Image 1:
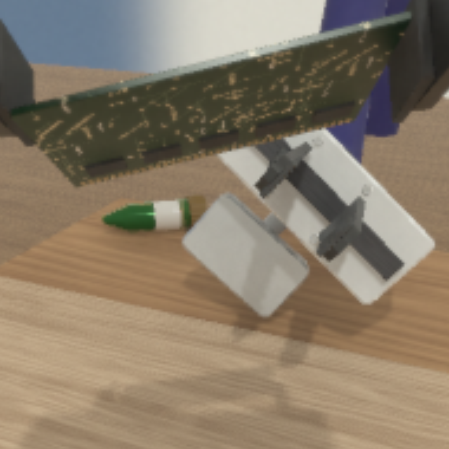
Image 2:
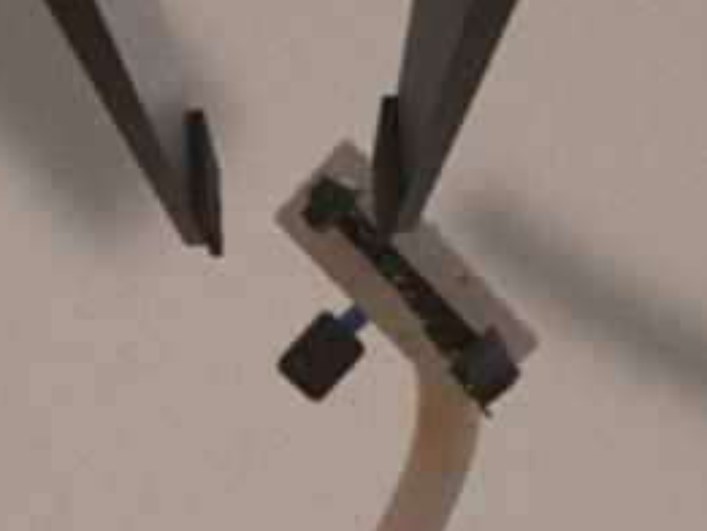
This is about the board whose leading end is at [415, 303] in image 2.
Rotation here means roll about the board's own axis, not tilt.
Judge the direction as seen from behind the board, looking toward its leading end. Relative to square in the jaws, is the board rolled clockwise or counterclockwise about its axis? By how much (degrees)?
counterclockwise, 10°
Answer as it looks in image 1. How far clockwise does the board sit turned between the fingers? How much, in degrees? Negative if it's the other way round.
-10
